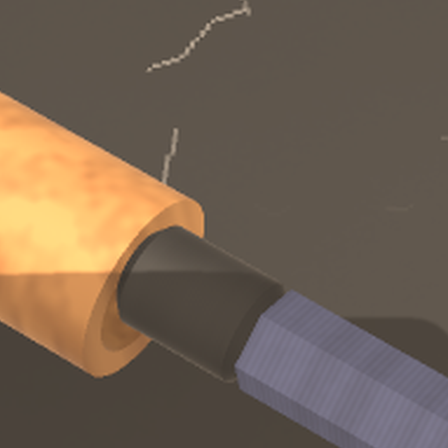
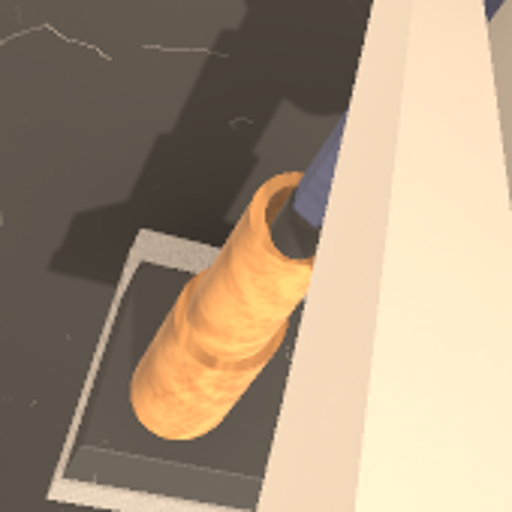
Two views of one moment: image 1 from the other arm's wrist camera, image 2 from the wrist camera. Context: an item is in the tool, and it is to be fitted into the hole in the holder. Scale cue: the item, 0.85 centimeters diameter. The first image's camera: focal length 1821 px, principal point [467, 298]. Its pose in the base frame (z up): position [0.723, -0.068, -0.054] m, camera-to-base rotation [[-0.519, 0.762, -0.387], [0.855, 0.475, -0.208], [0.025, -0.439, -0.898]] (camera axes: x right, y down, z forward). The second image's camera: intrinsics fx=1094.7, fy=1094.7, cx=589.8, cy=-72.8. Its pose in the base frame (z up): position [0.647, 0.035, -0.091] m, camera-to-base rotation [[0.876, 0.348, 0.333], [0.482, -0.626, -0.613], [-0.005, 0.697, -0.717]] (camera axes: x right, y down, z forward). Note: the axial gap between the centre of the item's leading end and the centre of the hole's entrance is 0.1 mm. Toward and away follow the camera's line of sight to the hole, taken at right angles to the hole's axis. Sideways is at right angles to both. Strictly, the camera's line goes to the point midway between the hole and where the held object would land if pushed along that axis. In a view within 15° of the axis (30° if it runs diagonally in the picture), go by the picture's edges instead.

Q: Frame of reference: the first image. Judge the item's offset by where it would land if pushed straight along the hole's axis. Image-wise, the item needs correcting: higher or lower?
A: Lower
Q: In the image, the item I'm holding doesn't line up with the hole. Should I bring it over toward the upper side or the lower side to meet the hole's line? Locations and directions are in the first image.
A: lower
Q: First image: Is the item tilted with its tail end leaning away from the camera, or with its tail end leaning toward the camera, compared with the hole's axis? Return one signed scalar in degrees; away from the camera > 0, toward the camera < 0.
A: 0.0
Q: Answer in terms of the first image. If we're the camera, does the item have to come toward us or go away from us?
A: away from us
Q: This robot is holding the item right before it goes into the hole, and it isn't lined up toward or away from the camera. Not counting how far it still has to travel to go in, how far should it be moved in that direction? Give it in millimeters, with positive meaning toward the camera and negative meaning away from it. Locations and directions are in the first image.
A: -3.2 mm
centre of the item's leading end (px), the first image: [142, 268]
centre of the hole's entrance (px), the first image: [145, 288]
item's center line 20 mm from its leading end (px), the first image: [364, 396]
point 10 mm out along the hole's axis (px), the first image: [252, 350]
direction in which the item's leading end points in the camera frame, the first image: [-0.85, -0.48, 0.21]
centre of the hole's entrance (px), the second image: [300, 217]
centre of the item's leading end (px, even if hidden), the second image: [295, 236]
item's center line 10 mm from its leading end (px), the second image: [317, 205]
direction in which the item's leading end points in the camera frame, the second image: [-0.48, 0.63, 0.61]
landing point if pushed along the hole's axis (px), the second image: [295, 237]
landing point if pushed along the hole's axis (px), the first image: [140, 267]
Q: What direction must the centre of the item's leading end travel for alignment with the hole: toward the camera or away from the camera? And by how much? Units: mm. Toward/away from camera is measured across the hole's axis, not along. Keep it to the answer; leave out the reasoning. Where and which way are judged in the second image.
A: away, 3.3 mm
